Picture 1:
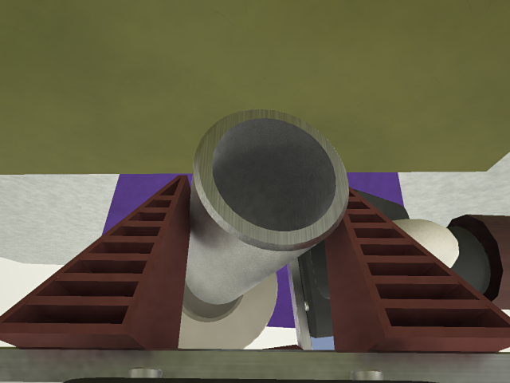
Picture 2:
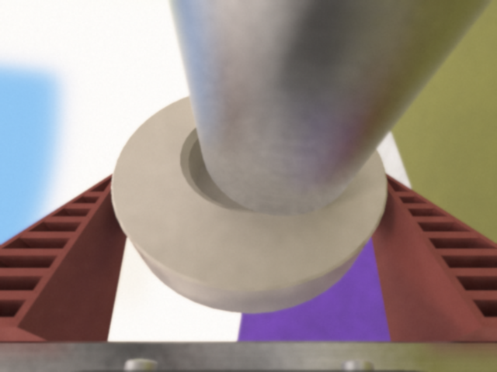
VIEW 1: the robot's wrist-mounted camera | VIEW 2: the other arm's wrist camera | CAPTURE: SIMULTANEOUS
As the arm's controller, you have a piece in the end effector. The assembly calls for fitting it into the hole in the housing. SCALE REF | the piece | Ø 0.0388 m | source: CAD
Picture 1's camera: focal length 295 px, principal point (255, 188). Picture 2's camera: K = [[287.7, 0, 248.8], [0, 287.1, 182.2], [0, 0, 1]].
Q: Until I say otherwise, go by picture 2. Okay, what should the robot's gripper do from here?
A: Swing the piece's tail end 3° left and 13° away from the camera, pivoting on its tip. Move the piece 6.7 mm left and 6.5 mm away from the camera. Then guide it straight in.
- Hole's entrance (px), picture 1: (209, 282)
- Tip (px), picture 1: (218, 268)
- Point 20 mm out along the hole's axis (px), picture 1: (204, 278)
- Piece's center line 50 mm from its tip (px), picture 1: (233, 243)
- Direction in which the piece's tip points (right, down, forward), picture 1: [-0.23, 0.44, 0.87]
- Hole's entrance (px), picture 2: (254, 151)
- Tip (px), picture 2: (279, 142)
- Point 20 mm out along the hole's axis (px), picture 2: (255, 91)
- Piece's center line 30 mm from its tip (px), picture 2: (303, 34)
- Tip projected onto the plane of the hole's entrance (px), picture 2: (277, 169)
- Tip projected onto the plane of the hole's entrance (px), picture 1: (220, 270)
